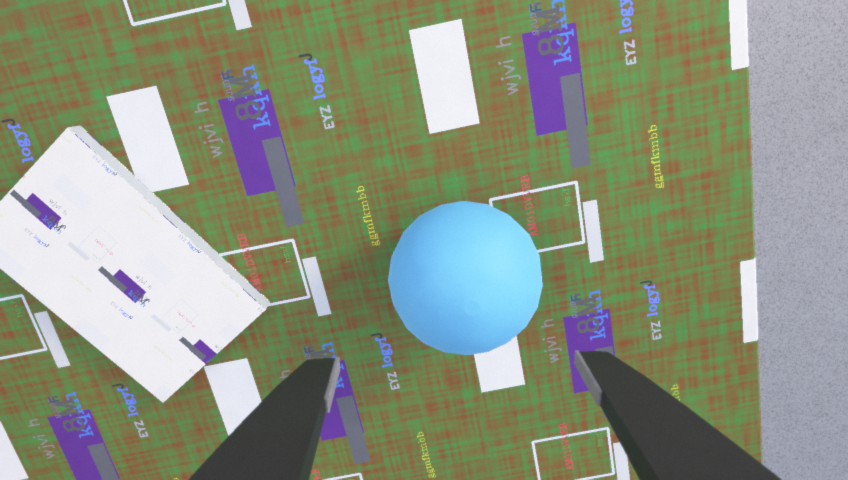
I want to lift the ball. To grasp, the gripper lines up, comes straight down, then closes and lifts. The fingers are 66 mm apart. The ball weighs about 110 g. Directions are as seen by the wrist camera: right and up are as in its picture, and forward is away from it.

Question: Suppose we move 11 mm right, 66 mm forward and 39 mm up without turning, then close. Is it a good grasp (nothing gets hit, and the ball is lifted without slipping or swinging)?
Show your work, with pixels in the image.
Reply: Open fingertips: (392, 227) and (556, 223)
Their height above the table: 66 mm
Way in: clear.
Between the pads: nothing. They close 13 mm to the side of it.
Answer: No
